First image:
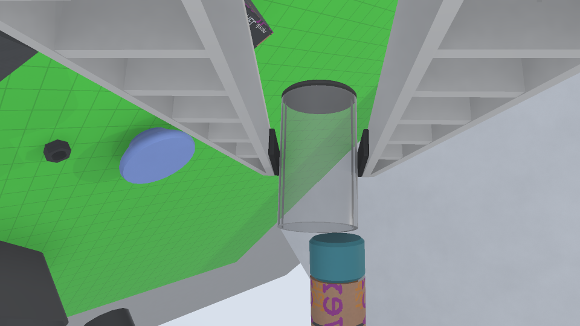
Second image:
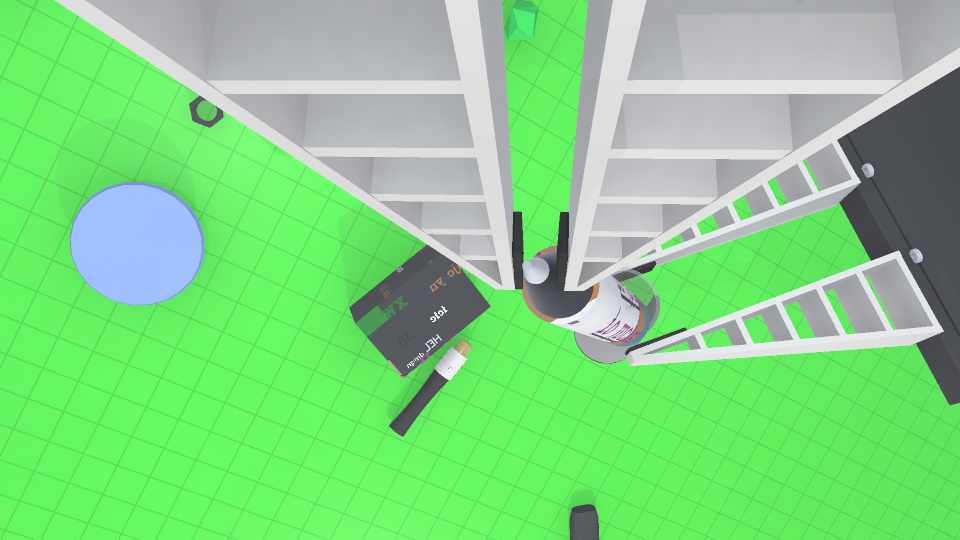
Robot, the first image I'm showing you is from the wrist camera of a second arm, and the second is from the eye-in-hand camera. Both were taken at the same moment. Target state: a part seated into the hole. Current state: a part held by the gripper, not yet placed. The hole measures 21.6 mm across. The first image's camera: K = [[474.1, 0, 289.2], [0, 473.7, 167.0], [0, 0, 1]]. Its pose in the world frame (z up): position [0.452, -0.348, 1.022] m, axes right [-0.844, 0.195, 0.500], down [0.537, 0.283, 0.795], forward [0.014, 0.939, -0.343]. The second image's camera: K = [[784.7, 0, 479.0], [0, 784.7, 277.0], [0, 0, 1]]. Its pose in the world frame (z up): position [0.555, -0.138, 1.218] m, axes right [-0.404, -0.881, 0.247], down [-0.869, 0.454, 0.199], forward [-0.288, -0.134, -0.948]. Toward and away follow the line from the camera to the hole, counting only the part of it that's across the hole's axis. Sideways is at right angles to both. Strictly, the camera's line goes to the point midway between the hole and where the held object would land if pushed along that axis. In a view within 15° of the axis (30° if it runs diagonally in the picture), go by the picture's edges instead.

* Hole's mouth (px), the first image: (317, 227)
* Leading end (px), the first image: (336, 237)
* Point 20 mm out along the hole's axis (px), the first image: (316, 297)
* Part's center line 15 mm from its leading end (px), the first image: (337, 286)
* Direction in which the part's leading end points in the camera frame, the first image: [-0.03, -1.00, -0.06]
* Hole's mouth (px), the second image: (622, 303)
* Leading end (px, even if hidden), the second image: (623, 320)
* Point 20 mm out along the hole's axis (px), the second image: (632, 285)
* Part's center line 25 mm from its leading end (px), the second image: (610, 313)
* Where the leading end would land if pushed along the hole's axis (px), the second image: (622, 322)
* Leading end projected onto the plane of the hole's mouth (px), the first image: (336, 229)

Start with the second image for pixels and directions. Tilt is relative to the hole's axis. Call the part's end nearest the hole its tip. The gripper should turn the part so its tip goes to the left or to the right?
So the tip goes to the left.

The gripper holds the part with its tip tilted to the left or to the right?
The tip is tilted to the right.

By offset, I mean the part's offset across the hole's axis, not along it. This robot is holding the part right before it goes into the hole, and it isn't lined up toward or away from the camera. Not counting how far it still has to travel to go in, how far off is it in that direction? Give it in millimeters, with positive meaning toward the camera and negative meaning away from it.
+5.5 mm

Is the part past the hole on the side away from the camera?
No

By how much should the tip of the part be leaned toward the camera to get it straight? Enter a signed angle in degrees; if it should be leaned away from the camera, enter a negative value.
16.1°

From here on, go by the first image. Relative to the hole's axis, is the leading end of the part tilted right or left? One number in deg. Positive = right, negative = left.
-1.5

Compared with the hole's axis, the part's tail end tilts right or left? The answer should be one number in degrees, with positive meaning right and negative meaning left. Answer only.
1.5
